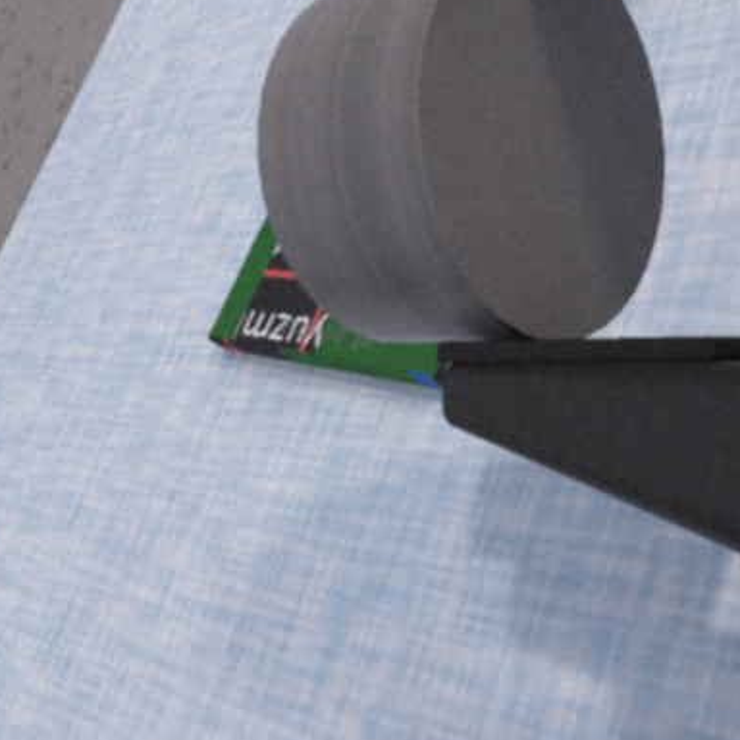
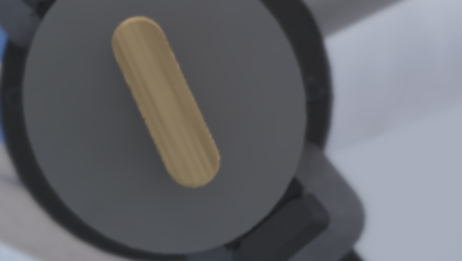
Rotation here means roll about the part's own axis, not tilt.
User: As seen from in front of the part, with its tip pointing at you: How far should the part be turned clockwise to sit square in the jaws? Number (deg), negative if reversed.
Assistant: -15

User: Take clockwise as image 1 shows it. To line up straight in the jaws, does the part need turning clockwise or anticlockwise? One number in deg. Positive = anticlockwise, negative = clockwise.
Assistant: -15
